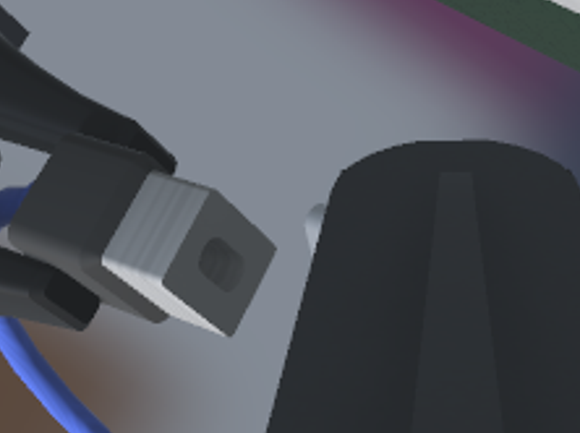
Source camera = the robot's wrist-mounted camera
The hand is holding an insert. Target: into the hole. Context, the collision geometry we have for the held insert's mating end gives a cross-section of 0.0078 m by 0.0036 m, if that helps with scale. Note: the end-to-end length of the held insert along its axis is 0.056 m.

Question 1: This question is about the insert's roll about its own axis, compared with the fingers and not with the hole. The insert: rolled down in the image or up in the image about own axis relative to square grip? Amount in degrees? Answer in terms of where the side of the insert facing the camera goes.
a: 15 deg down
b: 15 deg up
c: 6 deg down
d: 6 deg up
a
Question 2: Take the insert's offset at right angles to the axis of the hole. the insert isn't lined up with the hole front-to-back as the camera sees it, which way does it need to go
forward, toward the camera
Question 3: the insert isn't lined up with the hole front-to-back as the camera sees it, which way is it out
back, away from the camera
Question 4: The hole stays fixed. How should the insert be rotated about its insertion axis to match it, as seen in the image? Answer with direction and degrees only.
counterclockwise 24 degrees
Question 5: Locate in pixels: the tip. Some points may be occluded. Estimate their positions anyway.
(317, 233)
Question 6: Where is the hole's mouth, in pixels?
(222, 264)
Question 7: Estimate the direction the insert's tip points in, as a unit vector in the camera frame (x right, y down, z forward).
[-0.85, -0.19, 0.49]
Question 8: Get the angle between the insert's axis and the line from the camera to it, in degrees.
59
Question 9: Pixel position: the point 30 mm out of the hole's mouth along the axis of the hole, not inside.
(452, 344)
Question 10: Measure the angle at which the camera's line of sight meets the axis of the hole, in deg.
53
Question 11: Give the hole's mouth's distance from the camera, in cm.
15.1 cm
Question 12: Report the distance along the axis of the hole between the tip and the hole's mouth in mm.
7.9 mm
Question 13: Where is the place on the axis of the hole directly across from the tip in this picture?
(277, 283)
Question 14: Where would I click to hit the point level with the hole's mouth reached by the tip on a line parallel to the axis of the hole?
(262, 216)
